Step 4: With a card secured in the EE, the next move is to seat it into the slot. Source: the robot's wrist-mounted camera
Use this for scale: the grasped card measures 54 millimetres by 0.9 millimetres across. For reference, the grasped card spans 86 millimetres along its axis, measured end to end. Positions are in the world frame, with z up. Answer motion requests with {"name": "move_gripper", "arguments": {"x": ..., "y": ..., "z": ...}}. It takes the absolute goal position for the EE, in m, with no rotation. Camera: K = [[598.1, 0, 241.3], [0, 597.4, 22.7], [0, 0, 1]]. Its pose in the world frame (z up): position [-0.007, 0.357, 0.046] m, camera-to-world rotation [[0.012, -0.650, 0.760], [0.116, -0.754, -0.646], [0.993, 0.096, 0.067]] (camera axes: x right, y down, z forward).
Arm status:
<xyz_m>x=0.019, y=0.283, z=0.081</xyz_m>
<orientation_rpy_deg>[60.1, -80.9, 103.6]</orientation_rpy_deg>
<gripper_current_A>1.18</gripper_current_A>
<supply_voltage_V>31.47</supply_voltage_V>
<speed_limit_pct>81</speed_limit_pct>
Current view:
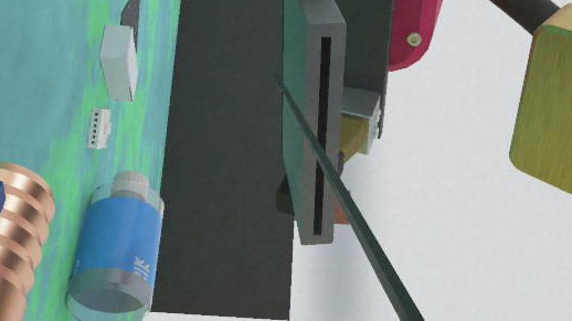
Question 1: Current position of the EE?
x=0.019, y=0.283, z=0.081
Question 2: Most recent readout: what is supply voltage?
31.47 V
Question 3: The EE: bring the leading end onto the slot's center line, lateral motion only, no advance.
{"name": "move_gripper", "arguments": {"x": 0.020, "y": 0.285, "z": 0.080}}
